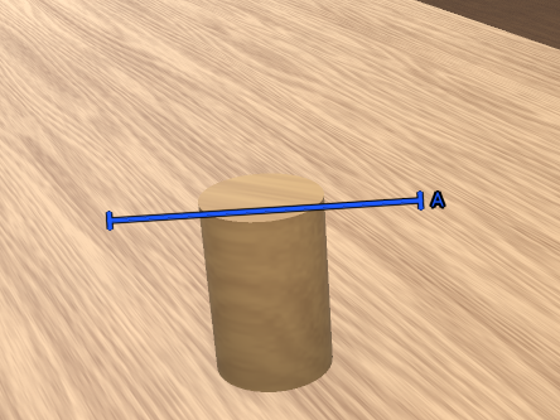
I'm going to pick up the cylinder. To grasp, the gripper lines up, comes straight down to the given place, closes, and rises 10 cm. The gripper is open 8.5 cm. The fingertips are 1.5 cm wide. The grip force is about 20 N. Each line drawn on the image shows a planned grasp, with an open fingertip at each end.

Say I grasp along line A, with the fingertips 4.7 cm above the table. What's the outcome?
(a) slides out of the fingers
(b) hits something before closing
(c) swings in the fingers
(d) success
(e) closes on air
d
